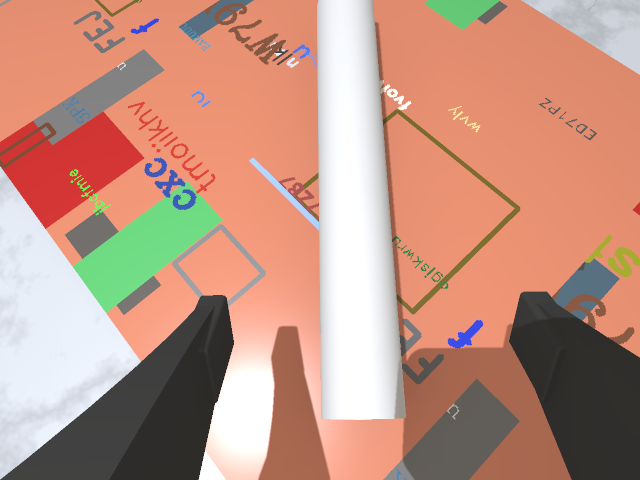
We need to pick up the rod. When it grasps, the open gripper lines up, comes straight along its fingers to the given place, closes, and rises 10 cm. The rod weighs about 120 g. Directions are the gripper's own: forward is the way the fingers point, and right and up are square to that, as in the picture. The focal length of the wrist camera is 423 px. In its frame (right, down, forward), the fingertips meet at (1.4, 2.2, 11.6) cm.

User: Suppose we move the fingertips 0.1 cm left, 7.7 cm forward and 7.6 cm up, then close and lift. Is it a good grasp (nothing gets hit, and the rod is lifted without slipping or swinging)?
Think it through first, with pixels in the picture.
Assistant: Open fingertips: (244, 9) and (465, 1)
Their height above the table: 6.6 cm
Way in: clear.
Between the pads: nothing. They close 4.2 cm to the side of it.
Answer: No.

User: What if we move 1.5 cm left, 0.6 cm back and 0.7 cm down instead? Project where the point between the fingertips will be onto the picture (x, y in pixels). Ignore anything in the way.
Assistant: (316, 355)

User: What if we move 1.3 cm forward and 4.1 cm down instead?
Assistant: (364, 388)
